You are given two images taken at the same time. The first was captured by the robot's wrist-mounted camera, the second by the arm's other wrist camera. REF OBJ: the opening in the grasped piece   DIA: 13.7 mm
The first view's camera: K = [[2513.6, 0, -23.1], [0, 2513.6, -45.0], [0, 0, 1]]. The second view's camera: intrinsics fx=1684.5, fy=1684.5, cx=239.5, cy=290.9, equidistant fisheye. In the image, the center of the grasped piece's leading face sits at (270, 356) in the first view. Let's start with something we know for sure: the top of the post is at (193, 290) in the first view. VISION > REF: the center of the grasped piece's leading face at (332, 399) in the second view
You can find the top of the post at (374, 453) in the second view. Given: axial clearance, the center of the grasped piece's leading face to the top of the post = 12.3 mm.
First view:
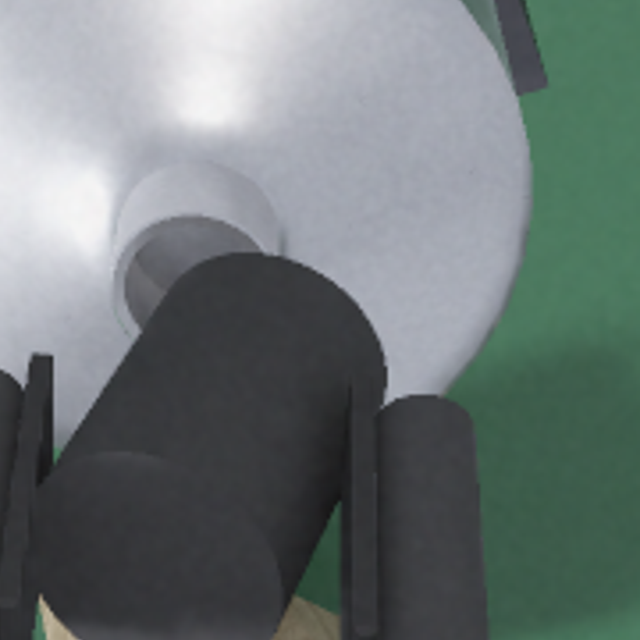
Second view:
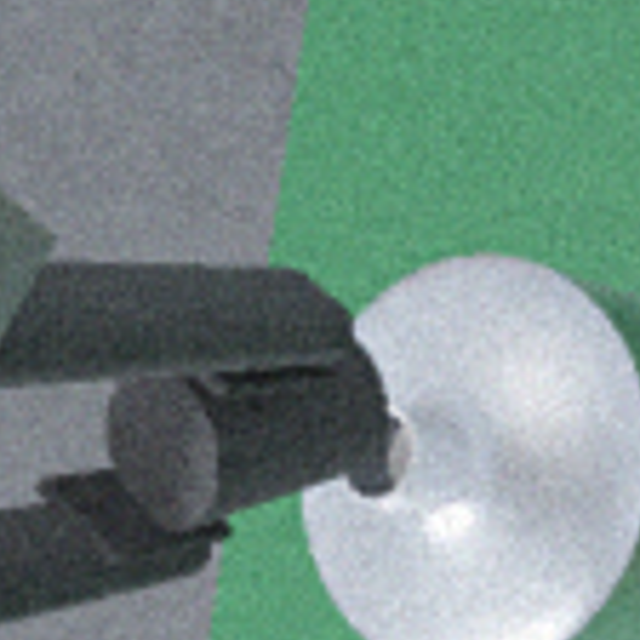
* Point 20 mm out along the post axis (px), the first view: (183, 411)
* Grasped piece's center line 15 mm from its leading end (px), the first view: (205, 471)
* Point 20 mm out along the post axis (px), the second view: (265, 439)
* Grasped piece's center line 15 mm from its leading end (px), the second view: (238, 426)
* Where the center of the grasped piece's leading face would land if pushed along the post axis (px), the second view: (396, 410)
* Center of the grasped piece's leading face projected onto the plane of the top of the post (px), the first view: (271, 285)
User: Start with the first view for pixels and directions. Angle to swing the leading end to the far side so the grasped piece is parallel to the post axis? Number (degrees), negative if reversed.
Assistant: 7
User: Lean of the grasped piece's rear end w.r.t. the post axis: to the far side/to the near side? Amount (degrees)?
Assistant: 7 degrees to the far side
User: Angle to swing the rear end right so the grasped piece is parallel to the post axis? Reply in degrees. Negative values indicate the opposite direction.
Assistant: 16
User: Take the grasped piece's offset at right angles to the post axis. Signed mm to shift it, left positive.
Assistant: 6.0 mm
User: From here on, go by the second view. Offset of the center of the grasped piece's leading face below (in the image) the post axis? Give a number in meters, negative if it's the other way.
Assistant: -0.0056
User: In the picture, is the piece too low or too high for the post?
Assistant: It's too high in the picture.
